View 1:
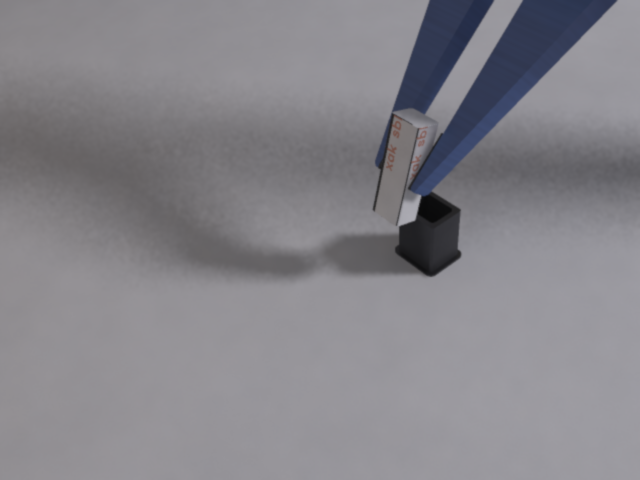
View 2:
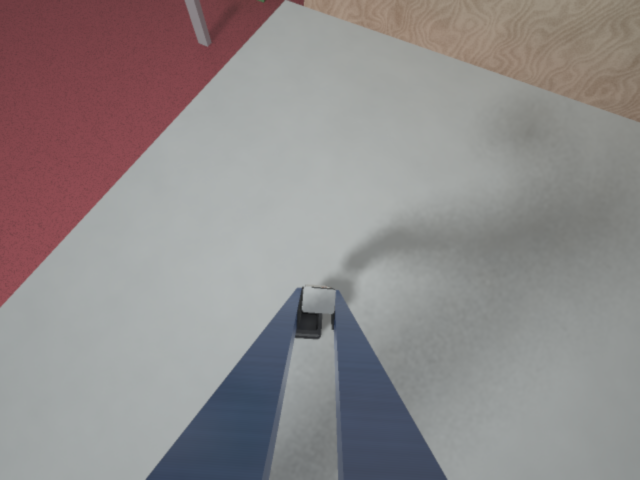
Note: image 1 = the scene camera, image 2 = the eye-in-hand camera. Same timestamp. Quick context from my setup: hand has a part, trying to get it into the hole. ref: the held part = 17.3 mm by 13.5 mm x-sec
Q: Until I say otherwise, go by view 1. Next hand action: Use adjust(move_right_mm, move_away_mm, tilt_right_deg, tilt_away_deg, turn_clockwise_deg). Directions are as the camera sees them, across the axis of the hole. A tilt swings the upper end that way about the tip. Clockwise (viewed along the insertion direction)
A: adjust(16.7, 8.3, -11, -11, 0)
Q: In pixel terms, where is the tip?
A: (393, 214)
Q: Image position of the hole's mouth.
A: (429, 208)
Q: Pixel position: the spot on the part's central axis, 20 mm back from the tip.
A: (402, 177)
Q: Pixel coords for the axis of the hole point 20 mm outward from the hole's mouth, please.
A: (430, 174)
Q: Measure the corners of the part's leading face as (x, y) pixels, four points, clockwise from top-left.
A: (370, 209), (391, 202), (416, 219), (396, 227)
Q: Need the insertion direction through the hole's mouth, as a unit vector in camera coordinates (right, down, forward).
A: [0.08, 0.73, 0.68]
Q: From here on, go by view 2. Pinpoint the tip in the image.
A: (315, 294)
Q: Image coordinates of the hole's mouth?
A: (305, 319)
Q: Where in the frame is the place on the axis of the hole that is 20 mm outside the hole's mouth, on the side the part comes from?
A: (306, 315)
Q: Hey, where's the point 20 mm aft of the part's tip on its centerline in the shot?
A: (317, 296)
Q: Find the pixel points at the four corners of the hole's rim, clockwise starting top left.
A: (293, 308), (319, 309), (317, 330), (291, 329)
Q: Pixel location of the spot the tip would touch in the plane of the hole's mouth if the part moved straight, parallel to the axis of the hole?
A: (315, 295)
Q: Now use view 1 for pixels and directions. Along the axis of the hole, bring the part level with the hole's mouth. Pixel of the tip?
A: (393, 219)
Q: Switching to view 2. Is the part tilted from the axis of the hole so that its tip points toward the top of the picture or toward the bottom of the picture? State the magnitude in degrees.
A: 15 deg up
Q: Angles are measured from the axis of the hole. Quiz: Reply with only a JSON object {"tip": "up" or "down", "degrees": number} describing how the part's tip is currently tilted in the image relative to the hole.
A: {"tip": "up", "degrees": 15}
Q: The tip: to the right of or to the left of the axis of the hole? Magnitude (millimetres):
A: 6.9 mm right
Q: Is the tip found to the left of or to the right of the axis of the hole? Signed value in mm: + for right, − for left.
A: 6.9
